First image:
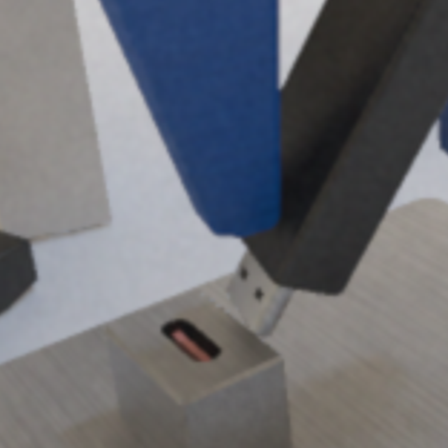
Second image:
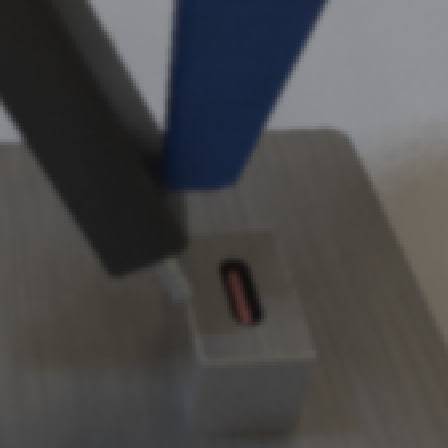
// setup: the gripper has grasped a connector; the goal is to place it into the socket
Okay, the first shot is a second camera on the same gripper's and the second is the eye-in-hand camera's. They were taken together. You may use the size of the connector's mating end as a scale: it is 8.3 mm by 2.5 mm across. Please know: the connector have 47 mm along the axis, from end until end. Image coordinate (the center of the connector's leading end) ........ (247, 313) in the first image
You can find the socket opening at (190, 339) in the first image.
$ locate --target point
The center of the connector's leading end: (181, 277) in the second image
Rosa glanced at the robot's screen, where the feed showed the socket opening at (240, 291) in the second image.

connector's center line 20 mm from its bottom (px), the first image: (338, 138)
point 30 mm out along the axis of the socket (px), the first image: (146, 42)
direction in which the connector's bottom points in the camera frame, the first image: [-0.45, 0.85, 0.25]
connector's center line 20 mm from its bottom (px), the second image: (85, 116)
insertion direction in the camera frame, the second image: [-0.02, 0.76, 0.65]
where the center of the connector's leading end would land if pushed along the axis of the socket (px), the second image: (180, 284)
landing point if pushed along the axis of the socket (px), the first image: (248, 323)

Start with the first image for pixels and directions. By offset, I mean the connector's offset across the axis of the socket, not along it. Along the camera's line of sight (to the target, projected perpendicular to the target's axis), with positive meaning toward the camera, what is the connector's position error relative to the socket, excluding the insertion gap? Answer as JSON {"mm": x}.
{"mm": -1.4}

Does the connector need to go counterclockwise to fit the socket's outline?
Yes

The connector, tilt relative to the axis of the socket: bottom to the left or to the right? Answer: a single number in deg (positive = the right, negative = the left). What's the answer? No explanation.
-31

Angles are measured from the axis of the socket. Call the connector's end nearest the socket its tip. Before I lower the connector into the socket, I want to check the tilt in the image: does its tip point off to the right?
No

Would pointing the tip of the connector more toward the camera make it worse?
Yes

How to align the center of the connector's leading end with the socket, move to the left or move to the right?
left

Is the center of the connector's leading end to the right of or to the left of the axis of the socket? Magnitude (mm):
5.8 mm right
